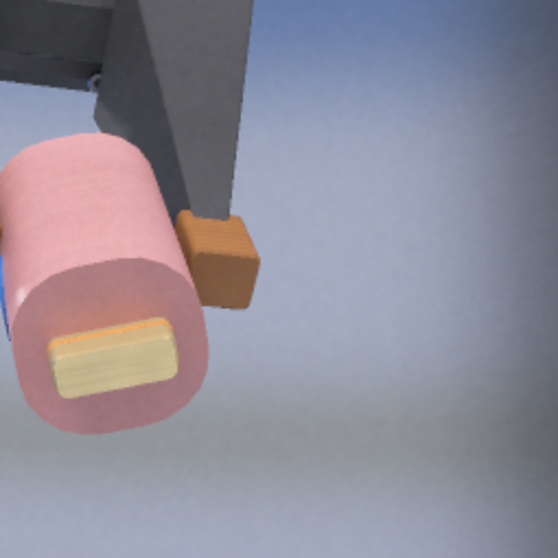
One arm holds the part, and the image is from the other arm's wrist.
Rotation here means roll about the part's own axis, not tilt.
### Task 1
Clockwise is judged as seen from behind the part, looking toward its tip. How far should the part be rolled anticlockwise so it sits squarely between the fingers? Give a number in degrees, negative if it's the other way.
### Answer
20

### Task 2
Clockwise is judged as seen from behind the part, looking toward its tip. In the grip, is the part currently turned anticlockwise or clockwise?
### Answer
Clockwise

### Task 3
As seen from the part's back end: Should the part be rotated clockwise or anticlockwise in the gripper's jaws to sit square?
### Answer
Anticlockwise

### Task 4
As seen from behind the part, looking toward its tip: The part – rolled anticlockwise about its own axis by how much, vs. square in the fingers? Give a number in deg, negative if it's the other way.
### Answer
-20
